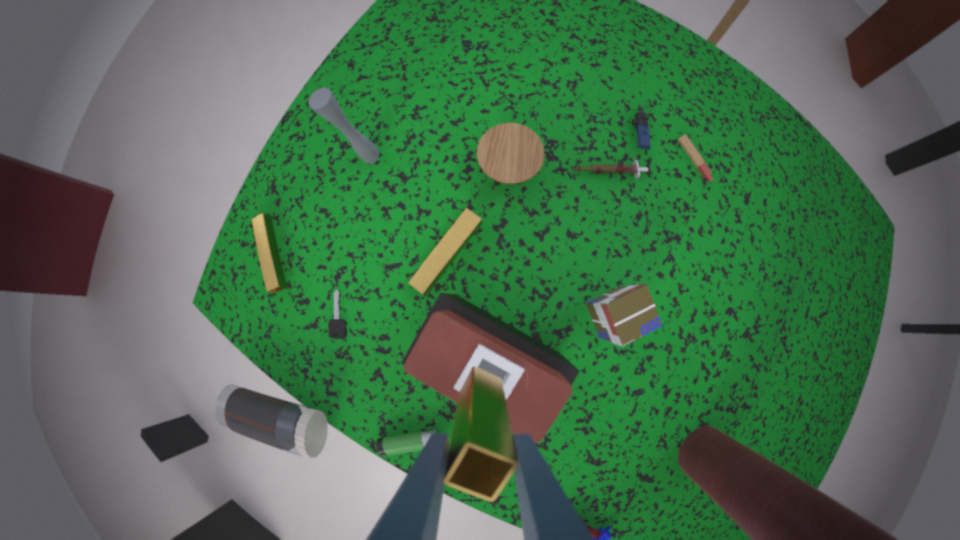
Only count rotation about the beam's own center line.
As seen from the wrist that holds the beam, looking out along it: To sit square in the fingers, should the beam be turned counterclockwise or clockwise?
Counterclockwise
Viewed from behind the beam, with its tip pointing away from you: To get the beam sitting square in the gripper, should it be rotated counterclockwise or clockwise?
Counterclockwise
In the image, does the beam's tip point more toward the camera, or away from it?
Away
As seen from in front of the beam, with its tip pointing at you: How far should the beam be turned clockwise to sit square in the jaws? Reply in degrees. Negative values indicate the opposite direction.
26
